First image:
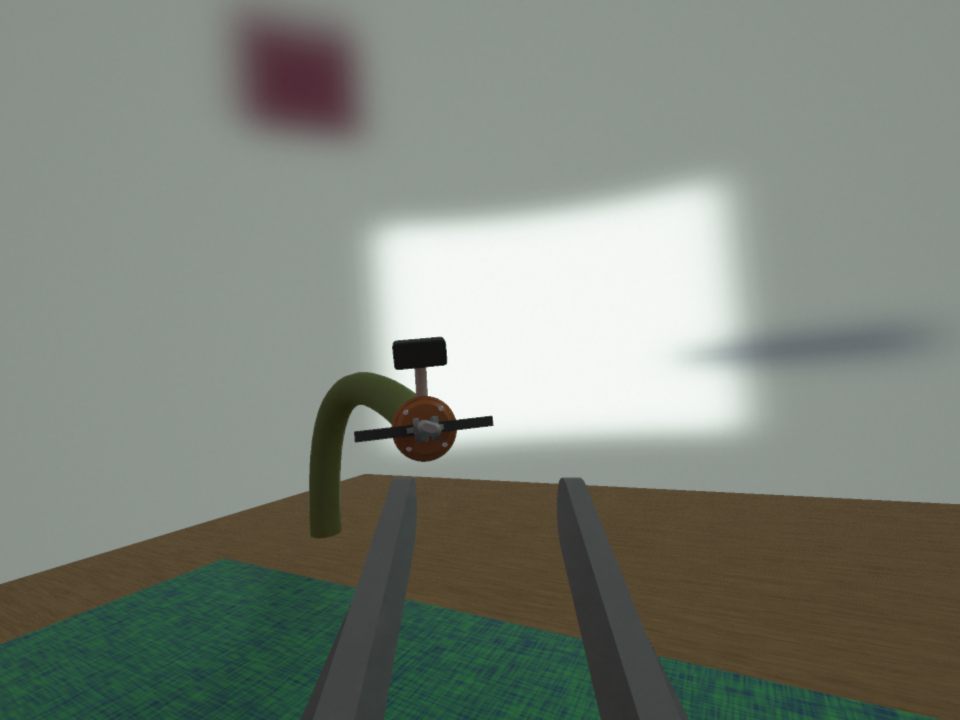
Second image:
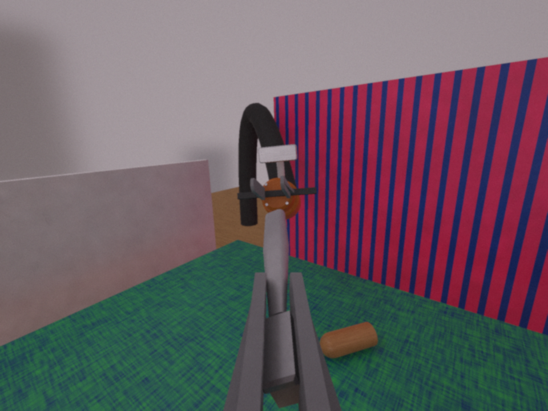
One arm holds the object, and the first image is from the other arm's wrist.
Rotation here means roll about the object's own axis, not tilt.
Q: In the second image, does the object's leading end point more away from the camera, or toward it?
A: away

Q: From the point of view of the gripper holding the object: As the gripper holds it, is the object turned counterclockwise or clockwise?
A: counterclockwise

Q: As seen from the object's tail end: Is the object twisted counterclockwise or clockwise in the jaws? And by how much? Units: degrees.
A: counterclockwise, 23°

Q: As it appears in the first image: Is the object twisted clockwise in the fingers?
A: yes
